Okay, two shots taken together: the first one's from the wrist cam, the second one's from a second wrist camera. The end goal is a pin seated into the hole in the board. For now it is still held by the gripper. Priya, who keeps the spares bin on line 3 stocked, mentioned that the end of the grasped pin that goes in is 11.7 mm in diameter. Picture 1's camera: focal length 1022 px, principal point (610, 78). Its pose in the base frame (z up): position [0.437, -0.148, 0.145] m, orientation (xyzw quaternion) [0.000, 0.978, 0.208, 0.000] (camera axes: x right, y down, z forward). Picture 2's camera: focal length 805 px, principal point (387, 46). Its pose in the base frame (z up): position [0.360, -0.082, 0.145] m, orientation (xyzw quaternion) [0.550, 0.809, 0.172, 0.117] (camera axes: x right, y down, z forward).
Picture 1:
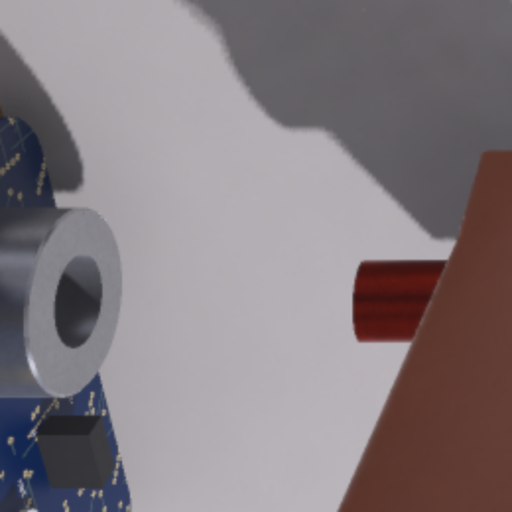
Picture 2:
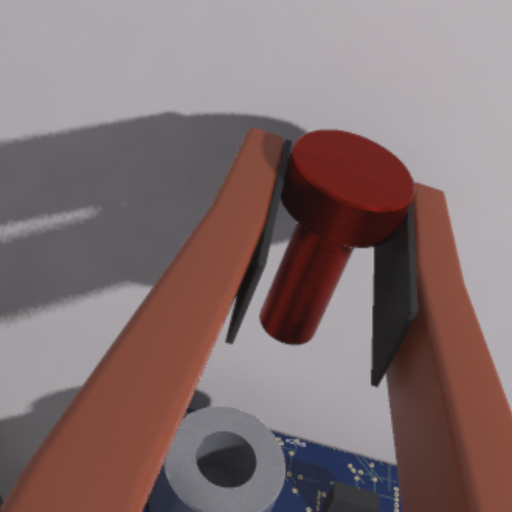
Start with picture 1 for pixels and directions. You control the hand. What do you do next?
It's lined up and straight, so slide it straight in.
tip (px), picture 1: (362, 301)
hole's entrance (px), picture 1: (79, 300)
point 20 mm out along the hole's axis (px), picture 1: (217, 300)
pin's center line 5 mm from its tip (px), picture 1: (396, 300)
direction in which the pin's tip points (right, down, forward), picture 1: [-1.00, 0.01, 0.00]
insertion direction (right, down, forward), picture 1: [-1.00, 0.00, 0.00]
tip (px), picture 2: (288, 321)
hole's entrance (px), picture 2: (226, 458)
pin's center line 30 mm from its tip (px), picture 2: (340, 202)
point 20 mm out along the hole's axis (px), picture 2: (254, 394)
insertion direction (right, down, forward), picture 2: [-0.37, 0.85, 0.38]
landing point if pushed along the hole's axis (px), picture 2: (226, 459)
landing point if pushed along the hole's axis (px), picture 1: (79, 301)
